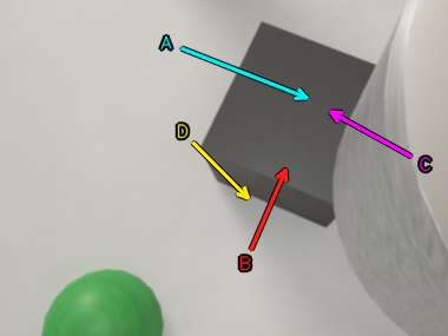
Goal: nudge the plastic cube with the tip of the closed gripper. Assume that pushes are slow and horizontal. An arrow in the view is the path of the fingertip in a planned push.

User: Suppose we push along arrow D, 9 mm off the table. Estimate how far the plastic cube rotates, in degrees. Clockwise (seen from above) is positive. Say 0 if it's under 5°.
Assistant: -35
